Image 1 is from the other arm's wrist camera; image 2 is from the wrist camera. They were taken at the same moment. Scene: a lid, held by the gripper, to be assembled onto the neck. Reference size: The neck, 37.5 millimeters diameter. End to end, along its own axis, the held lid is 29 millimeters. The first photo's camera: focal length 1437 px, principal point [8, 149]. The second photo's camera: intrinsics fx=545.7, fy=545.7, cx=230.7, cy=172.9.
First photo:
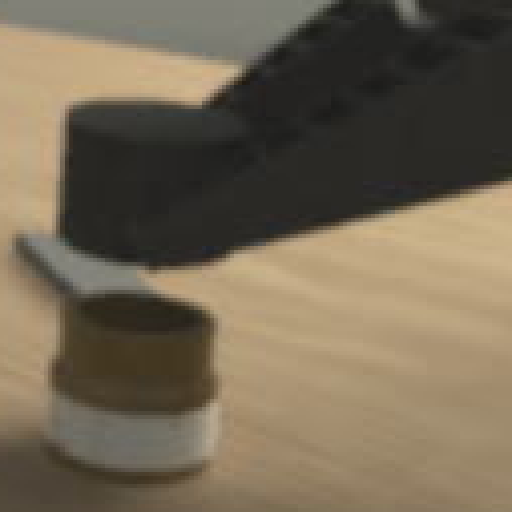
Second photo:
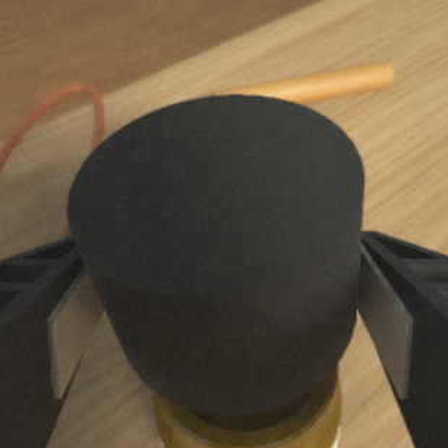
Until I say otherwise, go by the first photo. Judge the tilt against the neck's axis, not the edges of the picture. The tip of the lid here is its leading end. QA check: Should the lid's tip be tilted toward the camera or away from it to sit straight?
The tip should be tilted 3.4° toward the camera.

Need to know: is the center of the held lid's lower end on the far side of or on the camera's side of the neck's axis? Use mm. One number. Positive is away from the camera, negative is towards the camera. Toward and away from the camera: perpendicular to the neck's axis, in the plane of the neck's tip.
-1

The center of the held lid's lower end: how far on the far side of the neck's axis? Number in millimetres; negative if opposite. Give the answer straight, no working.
-1
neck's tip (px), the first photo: [138, 313]
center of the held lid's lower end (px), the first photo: [145, 239]
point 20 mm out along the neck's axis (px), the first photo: [145, 232]
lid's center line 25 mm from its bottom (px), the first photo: [154, 137]
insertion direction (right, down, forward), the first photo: [-0.06, 0.98, 0.20]
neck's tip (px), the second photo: [244, 354]
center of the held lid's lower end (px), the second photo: [235, 298]
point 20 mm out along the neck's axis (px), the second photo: [239, 293]
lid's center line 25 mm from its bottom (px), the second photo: [217, 197]
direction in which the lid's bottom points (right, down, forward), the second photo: [0.11, 0.75, 0.65]
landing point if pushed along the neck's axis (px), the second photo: [240, 354]
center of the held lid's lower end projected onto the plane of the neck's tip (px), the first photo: [139, 314]
